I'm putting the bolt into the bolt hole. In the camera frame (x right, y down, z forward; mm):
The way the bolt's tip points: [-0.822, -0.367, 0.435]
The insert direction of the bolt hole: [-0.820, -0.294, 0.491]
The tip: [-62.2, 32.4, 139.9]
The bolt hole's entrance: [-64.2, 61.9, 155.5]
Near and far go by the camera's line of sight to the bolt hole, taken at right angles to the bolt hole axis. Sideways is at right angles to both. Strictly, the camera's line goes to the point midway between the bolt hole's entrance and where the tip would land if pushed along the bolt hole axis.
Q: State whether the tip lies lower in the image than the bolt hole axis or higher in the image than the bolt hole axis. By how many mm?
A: 15 mm higher
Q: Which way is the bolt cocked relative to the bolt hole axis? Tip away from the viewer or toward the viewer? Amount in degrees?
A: 5° toward
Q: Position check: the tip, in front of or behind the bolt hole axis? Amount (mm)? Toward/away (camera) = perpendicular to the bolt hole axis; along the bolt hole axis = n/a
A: 30 mm in front
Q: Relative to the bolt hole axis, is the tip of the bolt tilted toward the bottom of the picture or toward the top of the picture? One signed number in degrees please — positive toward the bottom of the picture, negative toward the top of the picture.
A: -1
